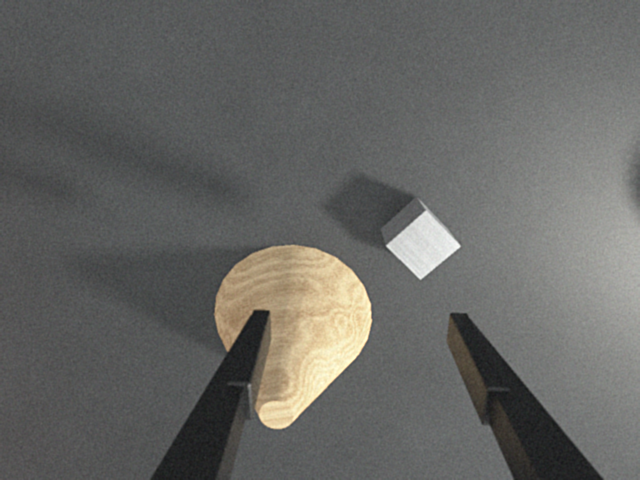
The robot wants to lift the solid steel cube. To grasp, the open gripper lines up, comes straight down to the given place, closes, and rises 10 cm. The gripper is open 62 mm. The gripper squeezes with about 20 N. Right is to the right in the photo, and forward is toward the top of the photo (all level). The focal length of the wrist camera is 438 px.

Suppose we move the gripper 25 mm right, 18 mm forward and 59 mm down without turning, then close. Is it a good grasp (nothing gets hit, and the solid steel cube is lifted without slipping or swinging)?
Yes

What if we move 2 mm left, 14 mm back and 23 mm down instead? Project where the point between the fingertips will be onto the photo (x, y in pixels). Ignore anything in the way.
[351, 325]

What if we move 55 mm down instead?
[352, 263]
